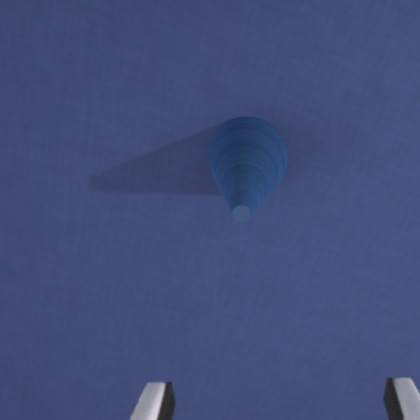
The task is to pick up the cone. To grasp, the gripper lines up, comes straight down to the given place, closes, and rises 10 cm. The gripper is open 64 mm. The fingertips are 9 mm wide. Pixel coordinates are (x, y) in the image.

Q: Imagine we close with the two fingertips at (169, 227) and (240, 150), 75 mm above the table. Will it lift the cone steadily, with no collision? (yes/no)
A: no
